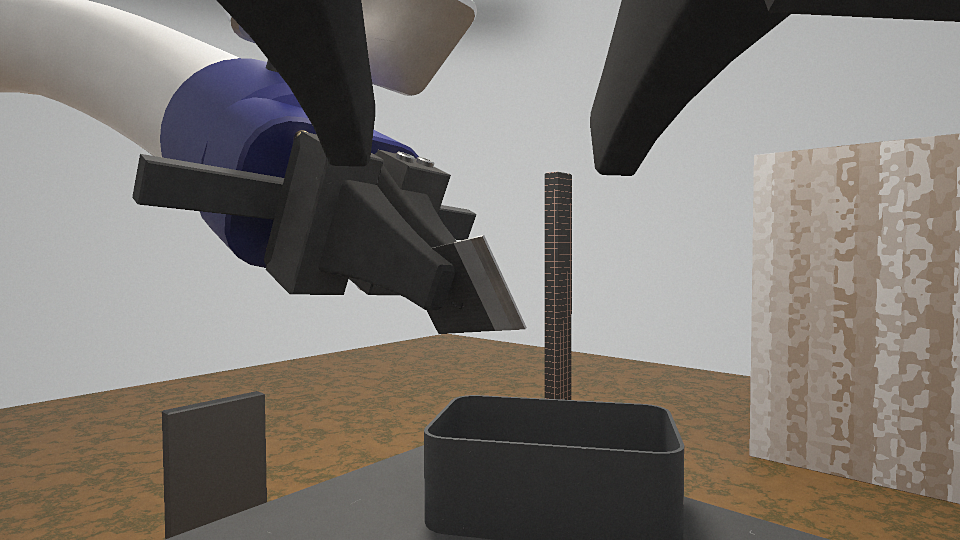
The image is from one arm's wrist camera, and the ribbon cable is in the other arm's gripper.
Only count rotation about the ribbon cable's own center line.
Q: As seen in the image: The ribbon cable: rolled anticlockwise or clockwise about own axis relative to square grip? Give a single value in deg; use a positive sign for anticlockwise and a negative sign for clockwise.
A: 29.4
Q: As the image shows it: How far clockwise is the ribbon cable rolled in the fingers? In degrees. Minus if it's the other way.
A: -29.4
